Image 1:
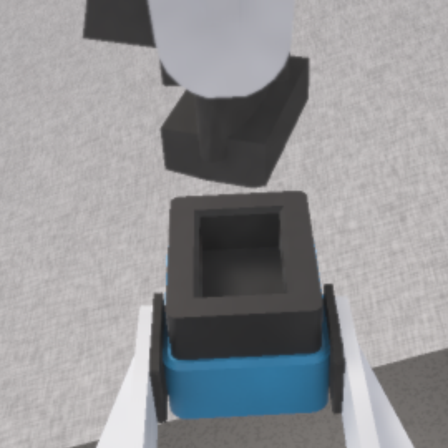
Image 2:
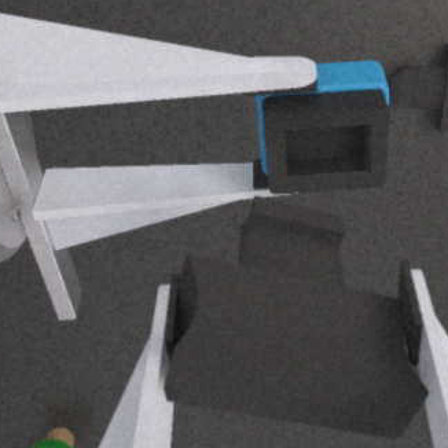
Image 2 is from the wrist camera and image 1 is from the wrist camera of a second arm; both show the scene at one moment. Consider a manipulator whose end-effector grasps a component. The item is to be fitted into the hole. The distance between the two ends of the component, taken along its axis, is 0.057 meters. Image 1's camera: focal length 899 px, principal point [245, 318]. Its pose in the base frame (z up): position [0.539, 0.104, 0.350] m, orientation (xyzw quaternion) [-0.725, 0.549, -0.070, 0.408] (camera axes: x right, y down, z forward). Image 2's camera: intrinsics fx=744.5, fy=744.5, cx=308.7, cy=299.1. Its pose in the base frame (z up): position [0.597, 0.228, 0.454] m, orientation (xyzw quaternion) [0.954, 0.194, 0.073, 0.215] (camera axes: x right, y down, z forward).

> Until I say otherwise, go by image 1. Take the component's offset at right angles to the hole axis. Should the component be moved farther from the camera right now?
Yes
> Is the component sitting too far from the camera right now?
No
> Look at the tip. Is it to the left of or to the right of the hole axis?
right
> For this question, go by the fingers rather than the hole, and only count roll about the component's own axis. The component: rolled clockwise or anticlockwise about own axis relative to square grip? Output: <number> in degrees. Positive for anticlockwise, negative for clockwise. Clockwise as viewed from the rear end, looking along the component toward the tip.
-19.7
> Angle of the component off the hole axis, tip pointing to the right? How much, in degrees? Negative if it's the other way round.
0.0
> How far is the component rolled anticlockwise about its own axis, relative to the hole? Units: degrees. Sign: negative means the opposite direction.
-19.7
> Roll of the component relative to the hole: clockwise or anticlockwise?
clockwise
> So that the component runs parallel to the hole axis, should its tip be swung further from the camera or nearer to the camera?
nearer
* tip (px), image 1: [241, 163]
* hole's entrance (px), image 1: [241, 249]
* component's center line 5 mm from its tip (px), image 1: [240, 133]
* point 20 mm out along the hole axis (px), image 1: [236, 150]
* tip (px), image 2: [290, 214]
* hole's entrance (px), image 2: [327, 152]
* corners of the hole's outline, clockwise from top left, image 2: [284, 132], [368, 126], [367, 172], [287, 177]
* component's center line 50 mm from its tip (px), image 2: [295, 369]
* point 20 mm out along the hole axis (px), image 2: [334, 197]
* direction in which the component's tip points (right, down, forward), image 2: [-0.04, -0.70, 0.71]
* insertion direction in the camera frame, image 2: [-0.08, -0.70, 0.71]
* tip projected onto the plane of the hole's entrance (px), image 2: [285, 157]
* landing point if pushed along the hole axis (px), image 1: [247, 293]
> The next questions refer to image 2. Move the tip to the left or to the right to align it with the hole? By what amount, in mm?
right, 11.5 mm
